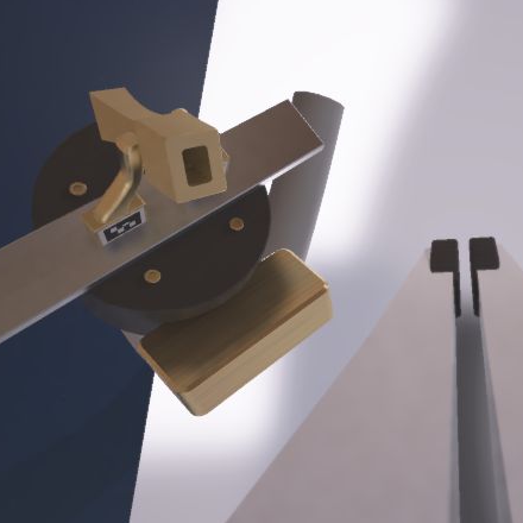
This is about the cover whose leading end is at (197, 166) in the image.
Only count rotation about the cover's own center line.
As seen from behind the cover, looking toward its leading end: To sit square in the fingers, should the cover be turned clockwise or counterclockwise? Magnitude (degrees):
Clockwise, 16 degrees

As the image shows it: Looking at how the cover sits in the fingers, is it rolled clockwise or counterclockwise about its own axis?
Clockwise

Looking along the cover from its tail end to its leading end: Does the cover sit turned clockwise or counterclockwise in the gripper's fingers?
Counterclockwise
